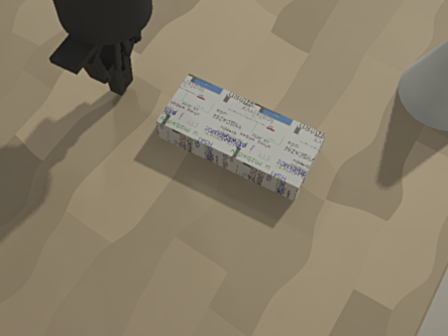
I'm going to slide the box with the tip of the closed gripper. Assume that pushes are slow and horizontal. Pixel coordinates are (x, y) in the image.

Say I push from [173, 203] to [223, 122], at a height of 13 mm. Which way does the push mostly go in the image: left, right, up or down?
up

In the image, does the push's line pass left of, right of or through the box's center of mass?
Left of it

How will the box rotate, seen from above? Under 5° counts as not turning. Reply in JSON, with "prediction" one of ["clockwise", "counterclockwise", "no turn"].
{"prediction": "clockwise"}
